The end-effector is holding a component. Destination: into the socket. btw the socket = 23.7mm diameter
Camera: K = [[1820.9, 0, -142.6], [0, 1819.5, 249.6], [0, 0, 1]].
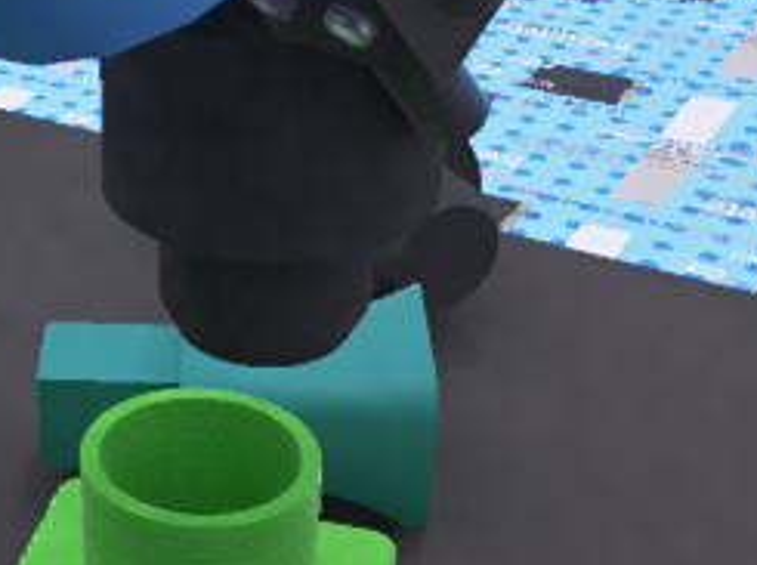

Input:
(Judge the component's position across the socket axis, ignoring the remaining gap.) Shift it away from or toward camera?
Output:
Toward
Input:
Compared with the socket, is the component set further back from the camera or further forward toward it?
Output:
Further back
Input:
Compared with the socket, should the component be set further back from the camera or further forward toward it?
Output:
Further forward
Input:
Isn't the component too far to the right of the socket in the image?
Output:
Yes
